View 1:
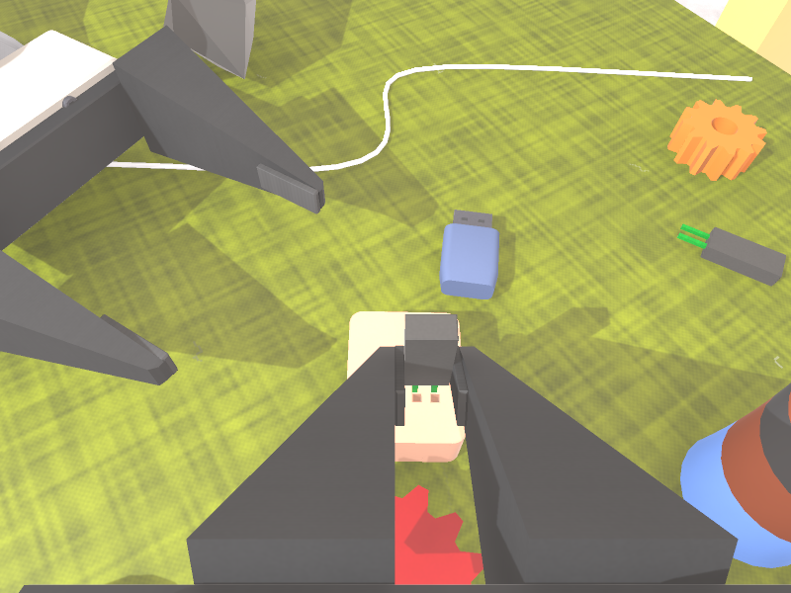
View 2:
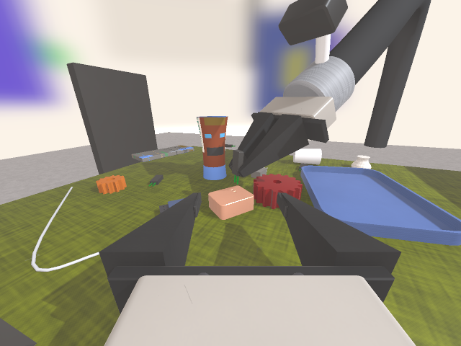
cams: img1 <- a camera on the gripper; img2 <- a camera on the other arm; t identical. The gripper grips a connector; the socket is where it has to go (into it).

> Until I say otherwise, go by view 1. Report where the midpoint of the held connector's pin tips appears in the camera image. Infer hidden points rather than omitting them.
(424, 389)
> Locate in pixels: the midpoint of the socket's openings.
(426, 397)
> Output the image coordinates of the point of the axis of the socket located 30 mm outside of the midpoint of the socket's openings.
(437, 346)
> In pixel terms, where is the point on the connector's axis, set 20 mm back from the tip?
(427, 358)
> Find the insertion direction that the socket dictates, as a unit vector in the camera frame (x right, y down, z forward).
[-0.04, 0.55, 0.83]
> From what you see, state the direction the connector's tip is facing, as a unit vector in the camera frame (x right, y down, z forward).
[0.00, 0.51, 0.86]
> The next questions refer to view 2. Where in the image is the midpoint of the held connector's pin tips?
(236, 183)
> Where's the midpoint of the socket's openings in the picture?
(234, 190)
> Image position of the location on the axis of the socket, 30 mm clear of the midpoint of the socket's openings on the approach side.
(233, 165)
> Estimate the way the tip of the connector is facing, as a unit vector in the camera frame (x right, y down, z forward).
[-0.05, 0.93, 0.37]
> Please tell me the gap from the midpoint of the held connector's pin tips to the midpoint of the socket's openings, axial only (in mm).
9
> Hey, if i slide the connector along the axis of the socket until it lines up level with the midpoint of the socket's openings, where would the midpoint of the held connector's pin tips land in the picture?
(236, 190)
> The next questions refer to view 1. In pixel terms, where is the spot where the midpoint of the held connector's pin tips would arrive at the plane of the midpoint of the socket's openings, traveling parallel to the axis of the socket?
(421, 403)
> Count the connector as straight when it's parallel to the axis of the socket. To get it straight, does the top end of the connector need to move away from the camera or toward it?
Away
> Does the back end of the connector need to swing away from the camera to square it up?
Yes
